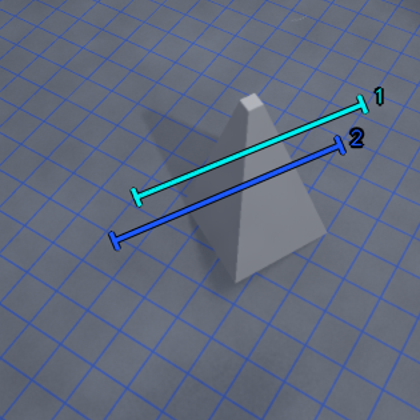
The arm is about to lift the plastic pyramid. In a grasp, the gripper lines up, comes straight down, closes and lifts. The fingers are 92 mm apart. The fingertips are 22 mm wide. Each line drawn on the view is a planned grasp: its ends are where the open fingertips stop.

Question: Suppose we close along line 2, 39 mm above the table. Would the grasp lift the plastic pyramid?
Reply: Yes.
